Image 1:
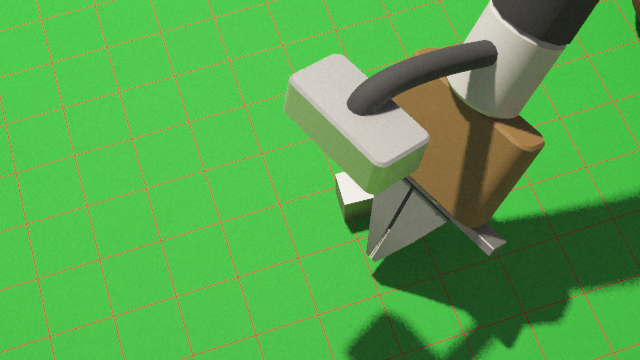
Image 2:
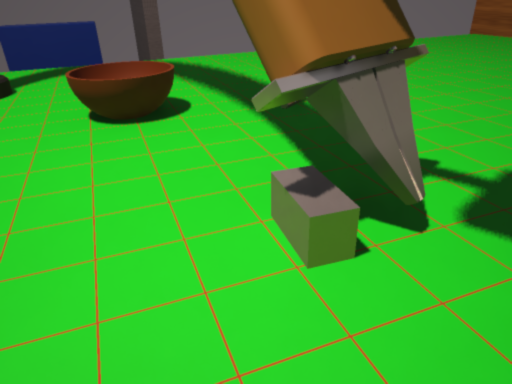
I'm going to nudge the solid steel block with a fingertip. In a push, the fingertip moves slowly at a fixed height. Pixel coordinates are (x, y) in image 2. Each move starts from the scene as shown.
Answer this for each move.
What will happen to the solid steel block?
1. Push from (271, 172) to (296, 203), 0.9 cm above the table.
It slides along with almost no turn.
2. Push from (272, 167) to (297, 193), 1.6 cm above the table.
It slides along with almost no turn.
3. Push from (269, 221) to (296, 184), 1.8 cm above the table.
It slides, and turns clockwise by about 30° (seen from above).
